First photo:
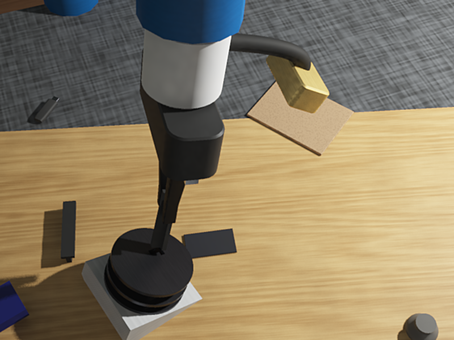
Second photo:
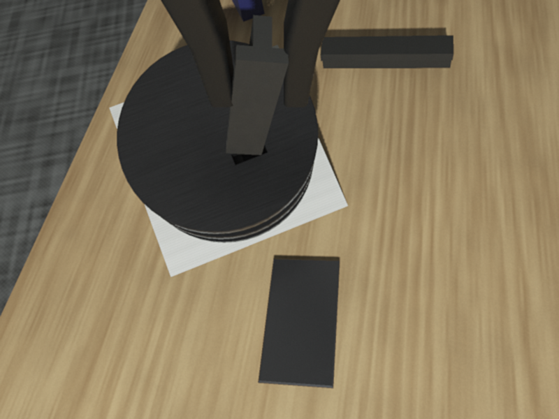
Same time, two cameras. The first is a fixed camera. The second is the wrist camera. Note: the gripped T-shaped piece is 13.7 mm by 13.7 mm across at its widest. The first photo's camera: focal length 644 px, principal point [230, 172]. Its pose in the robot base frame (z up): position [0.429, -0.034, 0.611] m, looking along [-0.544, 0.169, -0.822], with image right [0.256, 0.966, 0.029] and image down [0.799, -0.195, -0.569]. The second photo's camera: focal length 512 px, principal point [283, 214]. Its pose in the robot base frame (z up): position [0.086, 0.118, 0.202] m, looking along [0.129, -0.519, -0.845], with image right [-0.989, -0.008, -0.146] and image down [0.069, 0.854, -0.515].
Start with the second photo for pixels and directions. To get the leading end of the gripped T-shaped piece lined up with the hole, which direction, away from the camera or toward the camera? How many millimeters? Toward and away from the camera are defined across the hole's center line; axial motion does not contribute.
0 mm
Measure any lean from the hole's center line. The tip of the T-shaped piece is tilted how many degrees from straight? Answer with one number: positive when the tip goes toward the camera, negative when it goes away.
+2°
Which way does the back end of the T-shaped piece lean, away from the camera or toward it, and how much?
Away from the camera, 2 degrees.
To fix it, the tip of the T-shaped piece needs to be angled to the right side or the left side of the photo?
It needs to be angled to the right side.
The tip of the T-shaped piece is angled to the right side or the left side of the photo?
It is angled to the left side.
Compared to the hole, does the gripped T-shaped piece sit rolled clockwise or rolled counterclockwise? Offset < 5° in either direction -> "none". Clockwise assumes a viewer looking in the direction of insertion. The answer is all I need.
Clockwise
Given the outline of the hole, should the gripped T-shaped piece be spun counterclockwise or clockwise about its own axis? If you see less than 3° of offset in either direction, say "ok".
Counterclockwise
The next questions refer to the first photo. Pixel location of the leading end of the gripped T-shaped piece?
[157, 245]
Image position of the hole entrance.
[155, 250]
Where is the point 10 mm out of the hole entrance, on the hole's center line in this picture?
[158, 244]
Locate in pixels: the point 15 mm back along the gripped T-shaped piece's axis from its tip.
[160, 234]
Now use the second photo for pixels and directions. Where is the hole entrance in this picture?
[245, 143]
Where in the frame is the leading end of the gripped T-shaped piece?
[244, 137]
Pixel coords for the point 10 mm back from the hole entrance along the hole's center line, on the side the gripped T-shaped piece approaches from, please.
[243, 135]
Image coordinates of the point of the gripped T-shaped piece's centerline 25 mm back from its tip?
[249, 109]
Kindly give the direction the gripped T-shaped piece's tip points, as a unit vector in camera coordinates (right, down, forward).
[-0.15, 0.24, 0.96]
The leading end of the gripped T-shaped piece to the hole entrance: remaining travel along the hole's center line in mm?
7 mm
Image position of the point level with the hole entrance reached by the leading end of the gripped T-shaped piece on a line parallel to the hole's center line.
[245, 143]
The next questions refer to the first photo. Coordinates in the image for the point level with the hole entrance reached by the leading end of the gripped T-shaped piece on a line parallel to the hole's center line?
[155, 250]
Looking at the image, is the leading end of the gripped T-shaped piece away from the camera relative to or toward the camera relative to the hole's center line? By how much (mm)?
0 mm
